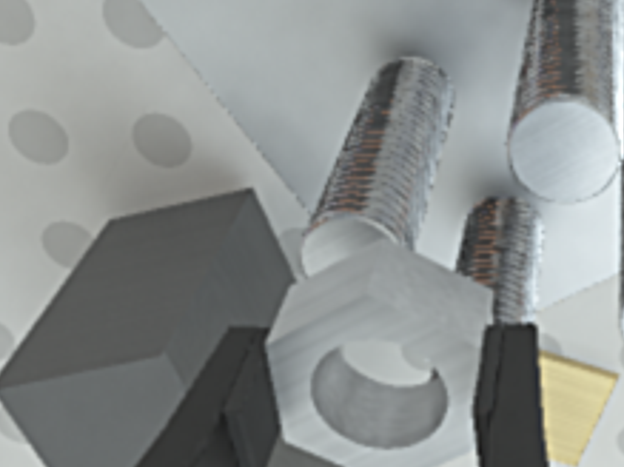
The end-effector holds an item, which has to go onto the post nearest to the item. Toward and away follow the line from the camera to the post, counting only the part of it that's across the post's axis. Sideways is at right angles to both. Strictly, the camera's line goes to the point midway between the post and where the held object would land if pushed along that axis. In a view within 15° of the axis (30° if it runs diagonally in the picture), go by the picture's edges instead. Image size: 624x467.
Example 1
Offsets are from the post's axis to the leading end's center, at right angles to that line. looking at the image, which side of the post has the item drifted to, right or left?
right
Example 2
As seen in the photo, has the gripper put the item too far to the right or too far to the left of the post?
It has put it too far to the right.
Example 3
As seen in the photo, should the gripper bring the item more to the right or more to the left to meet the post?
It should bring it more to the left.
